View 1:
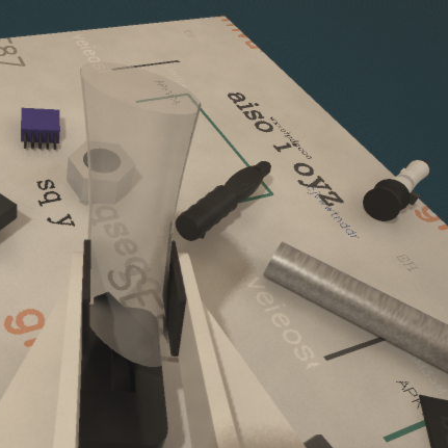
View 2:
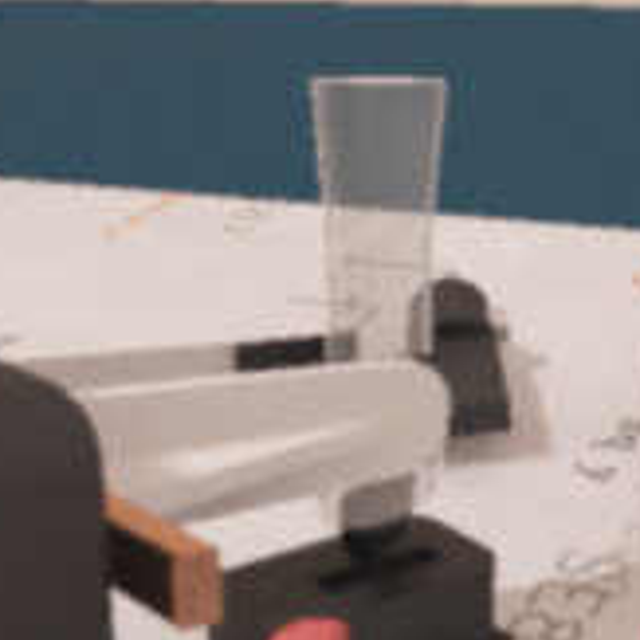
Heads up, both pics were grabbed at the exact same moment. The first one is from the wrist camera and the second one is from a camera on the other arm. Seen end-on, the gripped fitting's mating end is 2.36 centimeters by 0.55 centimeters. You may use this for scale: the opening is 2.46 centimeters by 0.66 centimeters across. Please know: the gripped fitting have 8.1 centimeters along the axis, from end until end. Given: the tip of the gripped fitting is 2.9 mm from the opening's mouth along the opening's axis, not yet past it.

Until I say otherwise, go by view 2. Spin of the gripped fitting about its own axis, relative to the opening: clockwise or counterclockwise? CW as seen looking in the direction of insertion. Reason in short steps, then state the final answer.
Across its tip, its midline runs from [367, 547] to [388, 549]
Matched to the opening, that would run from [371, 545] to [384, 551]
So it's rolled about 32° counterclockwise
So: Counterclockwise
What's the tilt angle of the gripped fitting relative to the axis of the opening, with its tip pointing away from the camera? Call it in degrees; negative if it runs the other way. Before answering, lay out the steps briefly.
If it were straight, the gripped fitting would be seen about 64° from end-on
It's seen about 71° from end-on
Its rear end leans 71 - 64 = 7° farther from the camera, so its tip points closer to the camera
So: -7
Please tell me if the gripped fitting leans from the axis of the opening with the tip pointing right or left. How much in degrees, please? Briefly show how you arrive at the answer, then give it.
Tip at [378, 548]
50 mm back along its center line: [380, 272]
If it were straight, that would be at [377, 279]
The difference has a component of 2.5 px right
At about 5.93 px/mm, that's 2.5 / 5.93 = 0.4 mm
Its rear end leans asin(0.4 / 50) = 0° that way
So: 0°
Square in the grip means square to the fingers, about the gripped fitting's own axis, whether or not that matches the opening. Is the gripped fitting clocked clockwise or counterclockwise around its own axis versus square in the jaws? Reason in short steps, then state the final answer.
Across its tip, its midline runs from [367, 547] to [388, 549]
Square in the fingers, that would run from [371, 545] to [384, 551]
So it's rolled about 32° counterclockwise
So: Counterclockwise
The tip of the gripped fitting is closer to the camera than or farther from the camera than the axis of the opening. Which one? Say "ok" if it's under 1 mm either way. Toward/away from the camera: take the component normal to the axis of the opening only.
Farther
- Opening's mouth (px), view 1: [123, 357]
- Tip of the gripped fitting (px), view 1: [120, 347]
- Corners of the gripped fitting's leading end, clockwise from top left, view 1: [100, 333], [110, 328], [142, 363], [131, 368]
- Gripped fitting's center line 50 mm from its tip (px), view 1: [129, 205]
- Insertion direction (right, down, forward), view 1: [-0.10, 0.76, 0.64]
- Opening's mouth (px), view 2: [377, 566]
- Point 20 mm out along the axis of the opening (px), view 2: [377, 466]
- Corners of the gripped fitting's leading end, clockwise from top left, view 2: [349, 561], [384, 533], [405, 535], [371, 564]
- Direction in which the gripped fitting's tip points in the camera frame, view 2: [-0.04, 0.93, 0.37]
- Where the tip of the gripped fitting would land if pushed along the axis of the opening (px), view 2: [378, 562]
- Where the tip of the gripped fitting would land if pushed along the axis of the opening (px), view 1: [119, 353]
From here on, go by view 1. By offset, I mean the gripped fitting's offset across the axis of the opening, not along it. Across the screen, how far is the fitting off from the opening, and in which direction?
1.6 mm to the left
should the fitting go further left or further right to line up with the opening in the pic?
further right
